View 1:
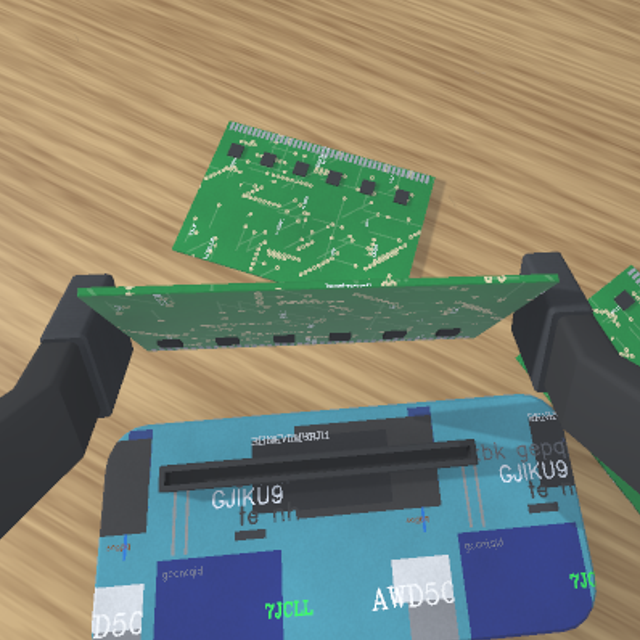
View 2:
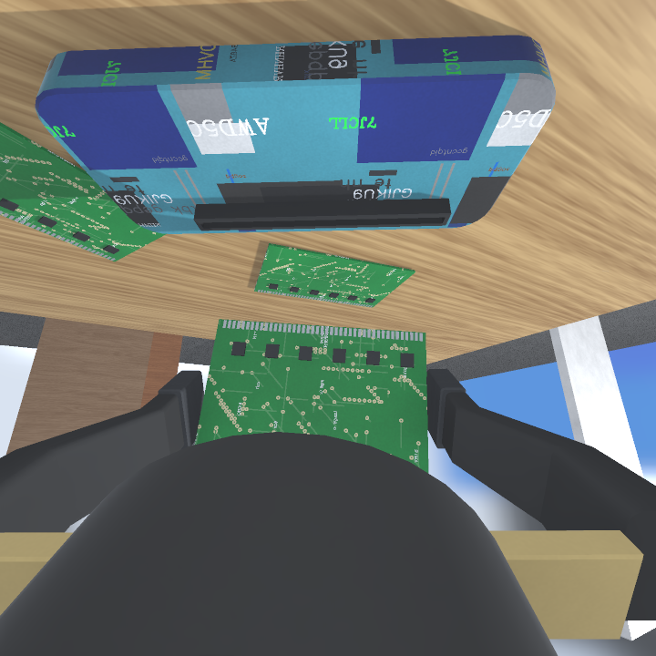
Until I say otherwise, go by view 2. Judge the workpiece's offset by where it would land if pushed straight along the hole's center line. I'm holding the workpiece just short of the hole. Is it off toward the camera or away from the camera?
It's off away from the camera.
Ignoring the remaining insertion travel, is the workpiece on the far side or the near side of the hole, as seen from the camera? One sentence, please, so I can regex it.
It is on the far side.
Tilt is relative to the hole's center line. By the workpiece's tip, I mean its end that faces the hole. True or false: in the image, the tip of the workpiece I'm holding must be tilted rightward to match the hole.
False
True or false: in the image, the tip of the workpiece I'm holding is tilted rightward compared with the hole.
True
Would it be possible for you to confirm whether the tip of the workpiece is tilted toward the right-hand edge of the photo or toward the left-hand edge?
It is tilted toward the right-hand edge.
